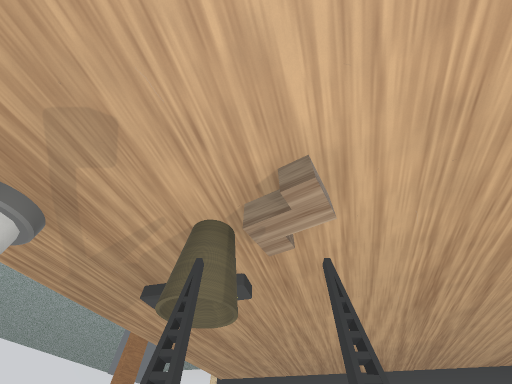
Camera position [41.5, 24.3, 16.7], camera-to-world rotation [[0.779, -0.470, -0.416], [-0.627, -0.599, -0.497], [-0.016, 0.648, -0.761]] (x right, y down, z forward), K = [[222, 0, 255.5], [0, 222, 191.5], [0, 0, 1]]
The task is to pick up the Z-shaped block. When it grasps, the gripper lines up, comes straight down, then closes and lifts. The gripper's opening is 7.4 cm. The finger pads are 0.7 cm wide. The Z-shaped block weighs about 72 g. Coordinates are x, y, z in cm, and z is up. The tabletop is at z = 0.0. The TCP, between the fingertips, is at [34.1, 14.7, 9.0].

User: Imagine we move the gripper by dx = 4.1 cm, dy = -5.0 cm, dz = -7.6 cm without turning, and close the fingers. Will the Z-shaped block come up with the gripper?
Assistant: No.

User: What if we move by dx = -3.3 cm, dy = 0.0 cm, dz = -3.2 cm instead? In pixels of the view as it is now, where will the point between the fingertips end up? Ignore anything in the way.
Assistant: [229, 239]

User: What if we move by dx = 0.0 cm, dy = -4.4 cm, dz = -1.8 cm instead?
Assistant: [297, 266]
